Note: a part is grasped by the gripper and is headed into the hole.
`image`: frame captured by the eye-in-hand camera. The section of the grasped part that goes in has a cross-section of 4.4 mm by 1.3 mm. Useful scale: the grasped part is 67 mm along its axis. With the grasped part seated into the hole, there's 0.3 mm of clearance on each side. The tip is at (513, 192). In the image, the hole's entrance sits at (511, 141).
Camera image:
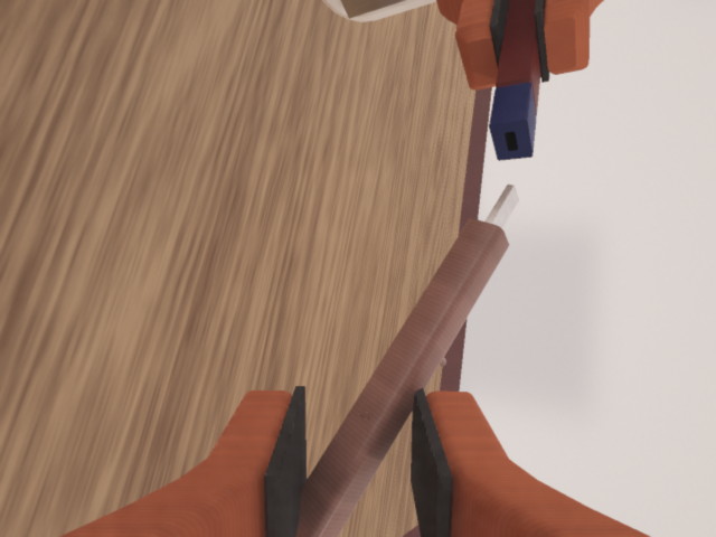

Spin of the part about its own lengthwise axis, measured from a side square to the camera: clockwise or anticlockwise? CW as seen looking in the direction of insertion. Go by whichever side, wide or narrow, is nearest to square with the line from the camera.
Anticlockwise
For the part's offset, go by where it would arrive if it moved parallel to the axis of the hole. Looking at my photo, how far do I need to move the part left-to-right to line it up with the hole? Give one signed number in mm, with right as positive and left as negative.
-1.4 mm
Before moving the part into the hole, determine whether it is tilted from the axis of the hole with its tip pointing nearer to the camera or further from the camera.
Nearer
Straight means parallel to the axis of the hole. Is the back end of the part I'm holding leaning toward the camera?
No.
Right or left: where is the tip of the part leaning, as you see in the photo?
right
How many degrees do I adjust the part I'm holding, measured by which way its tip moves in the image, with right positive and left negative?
-21°
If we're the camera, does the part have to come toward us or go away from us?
away from us
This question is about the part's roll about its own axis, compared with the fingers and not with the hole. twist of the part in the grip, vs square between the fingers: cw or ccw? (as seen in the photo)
ccw
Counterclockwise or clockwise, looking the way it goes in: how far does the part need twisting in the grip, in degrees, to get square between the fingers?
clockwise, 34 degrees
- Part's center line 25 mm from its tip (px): (440, 313)
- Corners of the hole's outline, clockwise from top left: (504, 132), (514, 131), (518, 150), (508, 151)
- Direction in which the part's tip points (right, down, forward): [0.54, -0.82, 0.19]
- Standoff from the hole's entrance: 13.1 mm
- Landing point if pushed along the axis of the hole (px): (520, 136)
